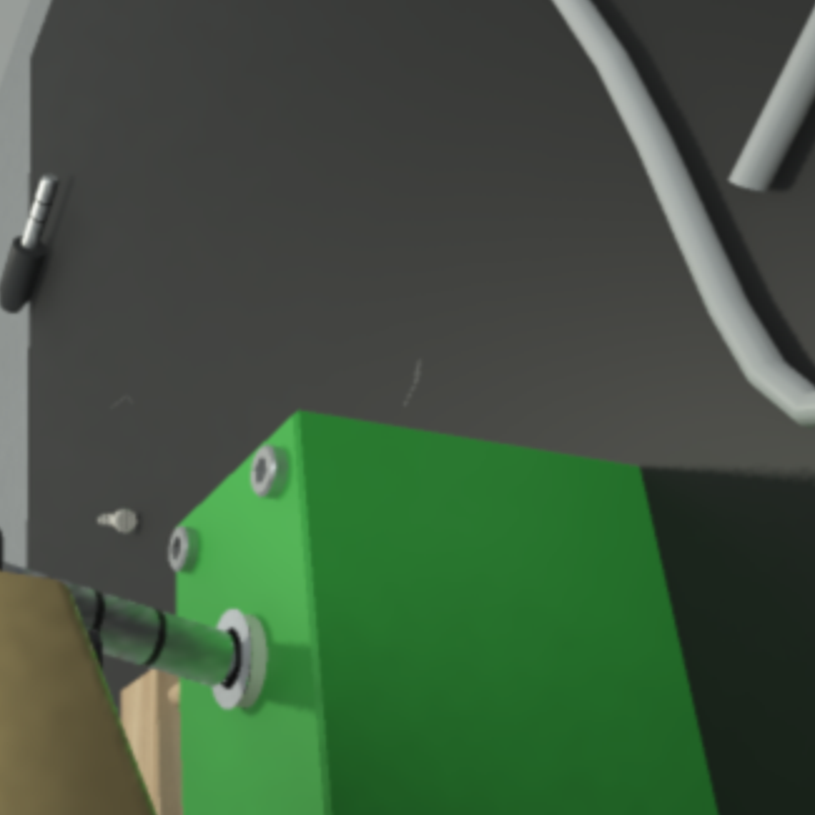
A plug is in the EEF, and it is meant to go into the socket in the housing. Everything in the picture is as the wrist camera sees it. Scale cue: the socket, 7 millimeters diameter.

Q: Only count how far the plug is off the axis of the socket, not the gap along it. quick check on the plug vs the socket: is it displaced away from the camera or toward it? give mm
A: toward the camera, 2.9 mm
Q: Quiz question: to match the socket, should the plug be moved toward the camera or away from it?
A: Away from it
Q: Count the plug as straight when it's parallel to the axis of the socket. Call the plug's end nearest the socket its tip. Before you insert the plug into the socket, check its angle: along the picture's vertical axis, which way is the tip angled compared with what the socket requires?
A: Down
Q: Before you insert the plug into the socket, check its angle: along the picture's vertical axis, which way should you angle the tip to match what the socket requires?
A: Up
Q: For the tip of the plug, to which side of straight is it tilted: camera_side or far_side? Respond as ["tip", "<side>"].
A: ["tip", "far_side"]
